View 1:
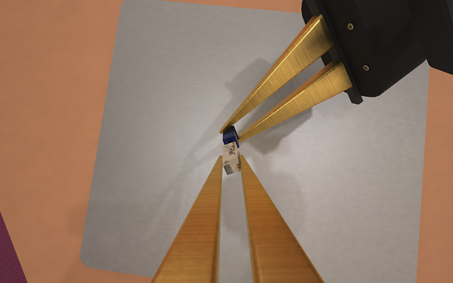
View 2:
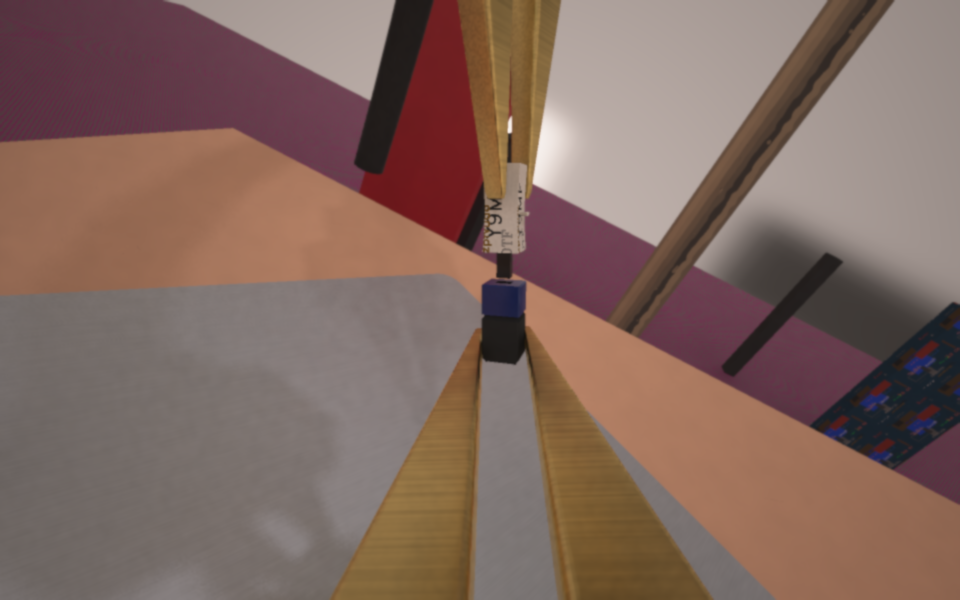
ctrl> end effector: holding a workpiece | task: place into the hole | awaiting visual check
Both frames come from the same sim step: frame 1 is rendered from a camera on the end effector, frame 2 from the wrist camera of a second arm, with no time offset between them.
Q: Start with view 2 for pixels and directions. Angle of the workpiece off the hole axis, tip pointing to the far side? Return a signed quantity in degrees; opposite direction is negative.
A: 0.0

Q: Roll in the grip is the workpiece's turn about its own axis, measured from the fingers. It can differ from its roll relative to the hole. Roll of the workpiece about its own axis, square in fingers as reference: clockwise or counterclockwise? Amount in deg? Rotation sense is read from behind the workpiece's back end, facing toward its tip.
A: Hard to tell from this view: somewhere between 10.0 deg clockwise and 23.0 deg counterclockwise. A closer look or another angle would help.

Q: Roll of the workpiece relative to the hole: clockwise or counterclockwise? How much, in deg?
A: Can't tell exactly from this view: probably between 14.0 deg clockwise and 19.0 deg counterclockwise. I'd look again from closer, or from another side.

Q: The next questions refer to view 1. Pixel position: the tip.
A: (230,144)

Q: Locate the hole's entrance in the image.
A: (231,143)

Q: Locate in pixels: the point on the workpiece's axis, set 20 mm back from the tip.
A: (231,157)

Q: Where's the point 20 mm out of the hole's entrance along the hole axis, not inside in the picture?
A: (231,156)

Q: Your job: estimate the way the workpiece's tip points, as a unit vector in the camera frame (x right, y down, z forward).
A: [0.00, -0.42, 0.91]

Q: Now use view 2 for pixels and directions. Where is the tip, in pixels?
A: (504,277)

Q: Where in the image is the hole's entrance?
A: (504,282)

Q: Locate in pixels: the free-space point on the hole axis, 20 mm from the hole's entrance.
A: (505,213)

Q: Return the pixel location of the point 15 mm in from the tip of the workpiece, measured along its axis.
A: (504,226)

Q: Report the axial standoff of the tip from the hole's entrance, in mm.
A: 1.4

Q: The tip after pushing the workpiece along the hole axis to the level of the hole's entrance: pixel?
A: (504,282)

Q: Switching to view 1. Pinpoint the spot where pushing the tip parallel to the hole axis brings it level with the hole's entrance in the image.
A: (230,143)

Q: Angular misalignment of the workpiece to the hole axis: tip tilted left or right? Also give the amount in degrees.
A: 0.0 deg

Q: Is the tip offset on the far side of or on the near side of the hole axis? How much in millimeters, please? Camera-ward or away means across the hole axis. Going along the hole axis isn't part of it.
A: 0.1 mm to the far side
